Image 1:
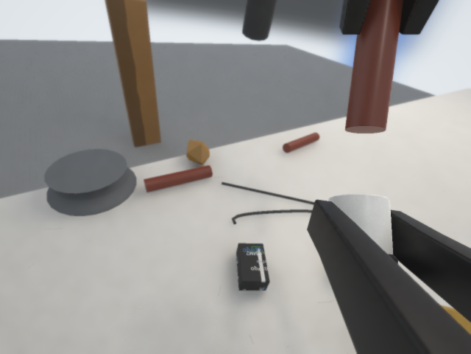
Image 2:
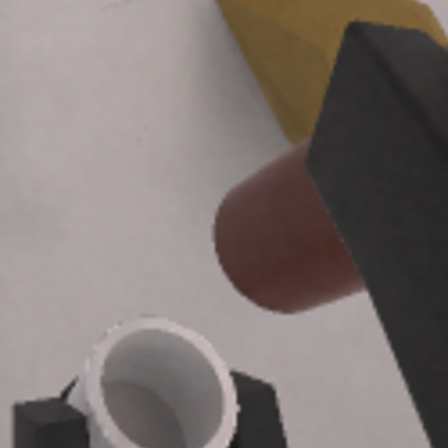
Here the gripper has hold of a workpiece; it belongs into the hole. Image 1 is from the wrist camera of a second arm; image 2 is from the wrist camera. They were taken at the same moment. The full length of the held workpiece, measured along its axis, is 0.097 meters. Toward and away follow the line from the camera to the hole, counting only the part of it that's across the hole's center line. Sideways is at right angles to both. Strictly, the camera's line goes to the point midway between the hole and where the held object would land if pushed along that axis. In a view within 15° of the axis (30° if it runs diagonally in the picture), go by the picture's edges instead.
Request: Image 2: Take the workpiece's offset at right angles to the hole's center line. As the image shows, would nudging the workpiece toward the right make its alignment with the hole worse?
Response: Yes

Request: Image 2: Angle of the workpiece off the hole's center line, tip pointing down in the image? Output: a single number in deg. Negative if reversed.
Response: -17

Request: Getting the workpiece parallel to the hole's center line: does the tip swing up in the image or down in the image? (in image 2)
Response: down

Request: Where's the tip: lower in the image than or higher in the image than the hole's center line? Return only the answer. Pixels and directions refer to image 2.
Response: higher

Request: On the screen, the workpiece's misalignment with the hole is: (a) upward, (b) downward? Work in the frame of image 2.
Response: (a) upward

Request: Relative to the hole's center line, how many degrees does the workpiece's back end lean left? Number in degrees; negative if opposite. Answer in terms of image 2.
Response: -2

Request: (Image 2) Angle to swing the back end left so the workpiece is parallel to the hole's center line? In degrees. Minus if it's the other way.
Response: 2

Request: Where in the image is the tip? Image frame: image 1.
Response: [364, 130]

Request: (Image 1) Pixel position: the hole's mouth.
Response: [357, 199]

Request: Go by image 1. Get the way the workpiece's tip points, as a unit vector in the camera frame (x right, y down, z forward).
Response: [-0.11, 0.99, 0.04]

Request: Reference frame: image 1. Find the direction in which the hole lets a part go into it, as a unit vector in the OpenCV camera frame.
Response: [-0.11, 0.96, -0.25]

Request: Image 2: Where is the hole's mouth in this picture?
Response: [162, 390]

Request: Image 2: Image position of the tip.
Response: [278, 242]

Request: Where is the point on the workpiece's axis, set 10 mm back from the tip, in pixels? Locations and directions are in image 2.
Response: [308, 227]

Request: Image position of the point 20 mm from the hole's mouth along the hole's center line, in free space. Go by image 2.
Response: [198, 337]

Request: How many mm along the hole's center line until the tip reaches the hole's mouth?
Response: 39.3 mm

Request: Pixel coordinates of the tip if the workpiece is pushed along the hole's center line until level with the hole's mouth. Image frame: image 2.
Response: [197, 358]

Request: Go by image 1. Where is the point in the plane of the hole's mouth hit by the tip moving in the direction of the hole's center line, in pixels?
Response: [367, 202]
